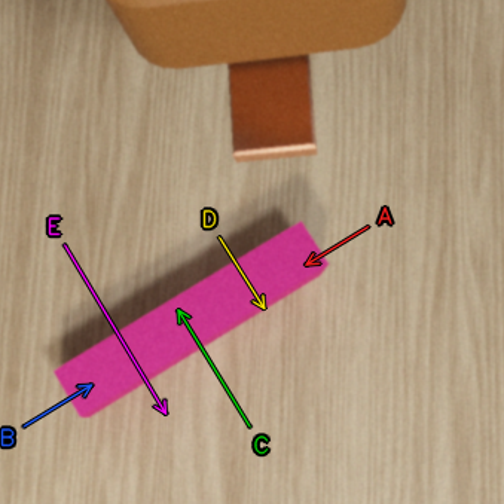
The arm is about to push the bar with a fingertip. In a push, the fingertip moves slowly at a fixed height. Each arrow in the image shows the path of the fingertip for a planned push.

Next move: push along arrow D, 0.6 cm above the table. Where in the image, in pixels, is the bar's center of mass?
(193, 321)

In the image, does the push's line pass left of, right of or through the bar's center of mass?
Right of it

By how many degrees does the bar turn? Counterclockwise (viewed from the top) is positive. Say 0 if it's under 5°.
-27
